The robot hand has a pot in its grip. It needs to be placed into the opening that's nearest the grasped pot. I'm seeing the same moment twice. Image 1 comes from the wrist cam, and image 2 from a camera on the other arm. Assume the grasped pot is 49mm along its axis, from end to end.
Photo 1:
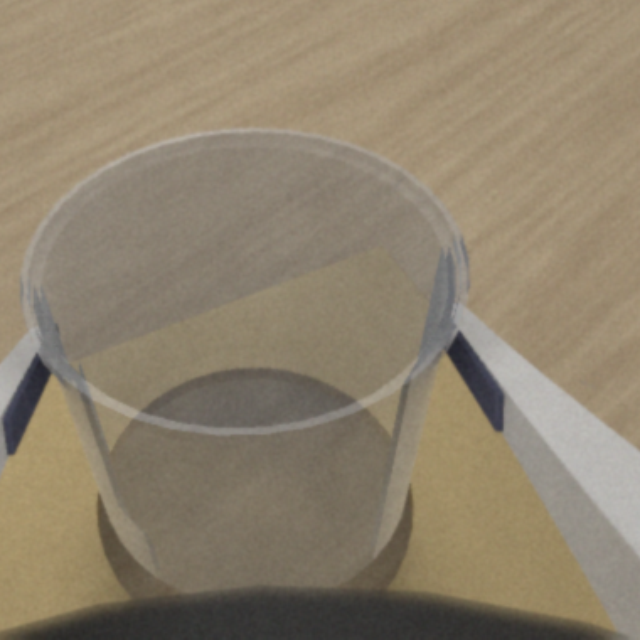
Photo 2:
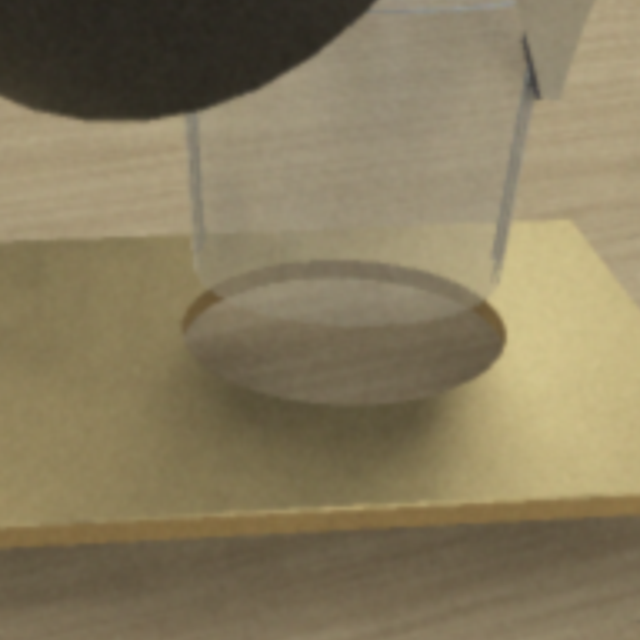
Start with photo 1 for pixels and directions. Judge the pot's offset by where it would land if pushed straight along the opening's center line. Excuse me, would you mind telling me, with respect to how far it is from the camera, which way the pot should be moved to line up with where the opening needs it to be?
Farther from the camera

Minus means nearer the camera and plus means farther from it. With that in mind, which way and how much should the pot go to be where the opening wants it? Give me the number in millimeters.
+1.3 mm

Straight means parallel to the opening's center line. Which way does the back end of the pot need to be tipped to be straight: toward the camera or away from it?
The back end needs to be tipped toward the camera.

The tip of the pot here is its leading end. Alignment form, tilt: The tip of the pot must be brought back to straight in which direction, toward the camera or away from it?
The tip must be brought back 3° away from the camera.

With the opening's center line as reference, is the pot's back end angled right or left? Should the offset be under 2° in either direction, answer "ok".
ok

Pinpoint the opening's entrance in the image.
[252, 492]

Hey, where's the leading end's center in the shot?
[252, 461]

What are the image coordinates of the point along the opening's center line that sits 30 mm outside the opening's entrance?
[245, 395]

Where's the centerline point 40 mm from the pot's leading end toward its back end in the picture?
[242, 301]

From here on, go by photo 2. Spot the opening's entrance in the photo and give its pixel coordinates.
[343, 325]

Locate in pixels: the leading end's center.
[346, 264]

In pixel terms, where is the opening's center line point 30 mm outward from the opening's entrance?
[350, 161]

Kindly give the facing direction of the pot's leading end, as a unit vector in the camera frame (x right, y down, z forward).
[-0.01, 0.84, 0.55]

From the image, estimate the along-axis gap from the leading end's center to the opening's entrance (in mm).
12.3 mm

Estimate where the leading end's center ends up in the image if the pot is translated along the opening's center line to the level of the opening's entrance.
[343, 328]

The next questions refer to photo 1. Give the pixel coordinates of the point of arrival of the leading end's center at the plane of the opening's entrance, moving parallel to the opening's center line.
[254, 498]

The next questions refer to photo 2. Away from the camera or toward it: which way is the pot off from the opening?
toward

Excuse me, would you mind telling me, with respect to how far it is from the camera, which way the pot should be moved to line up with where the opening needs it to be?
Farther from the camera

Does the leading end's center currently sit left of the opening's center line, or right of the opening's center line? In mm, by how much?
right, 0.1 mm
